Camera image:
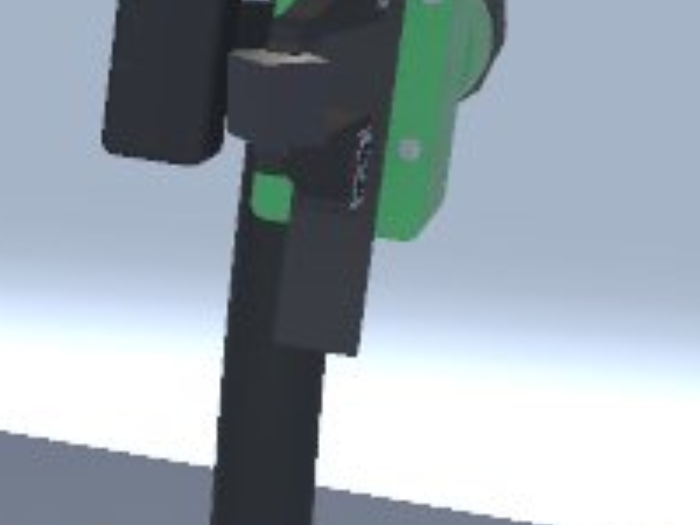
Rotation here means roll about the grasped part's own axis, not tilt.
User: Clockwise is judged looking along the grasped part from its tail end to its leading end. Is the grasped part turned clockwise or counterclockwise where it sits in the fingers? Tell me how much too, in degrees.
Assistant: Clockwise, 8°

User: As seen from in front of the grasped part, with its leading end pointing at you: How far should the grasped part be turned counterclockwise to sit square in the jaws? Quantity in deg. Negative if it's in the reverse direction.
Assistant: -8

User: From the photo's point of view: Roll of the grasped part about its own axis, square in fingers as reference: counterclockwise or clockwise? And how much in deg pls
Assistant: Counterclockwise, 8°

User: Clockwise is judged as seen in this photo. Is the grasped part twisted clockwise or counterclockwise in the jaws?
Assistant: Counterclockwise
